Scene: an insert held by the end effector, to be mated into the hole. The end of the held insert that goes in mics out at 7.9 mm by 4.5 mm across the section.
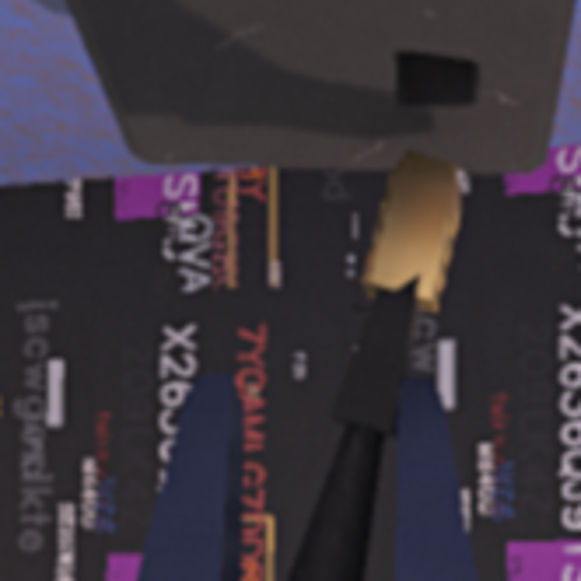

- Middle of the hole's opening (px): [436, 82]
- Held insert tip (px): [433, 165]
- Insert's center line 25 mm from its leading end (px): [335, 547]
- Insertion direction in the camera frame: [-0.01, -0.98, 0.20]
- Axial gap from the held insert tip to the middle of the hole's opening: 3 mm
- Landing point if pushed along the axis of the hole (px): [434, 125]
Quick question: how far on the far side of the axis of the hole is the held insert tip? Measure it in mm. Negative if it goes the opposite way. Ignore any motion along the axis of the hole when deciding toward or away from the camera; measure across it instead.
6
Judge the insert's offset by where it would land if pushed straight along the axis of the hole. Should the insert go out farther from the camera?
No
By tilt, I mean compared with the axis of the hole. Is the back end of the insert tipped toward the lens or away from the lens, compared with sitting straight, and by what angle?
Away from the lens, 10°
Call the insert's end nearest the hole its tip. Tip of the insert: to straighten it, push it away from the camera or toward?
Away
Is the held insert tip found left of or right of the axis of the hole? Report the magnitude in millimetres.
0 mm
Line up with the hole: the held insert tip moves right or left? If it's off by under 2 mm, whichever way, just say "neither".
neither
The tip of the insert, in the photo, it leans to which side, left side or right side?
right
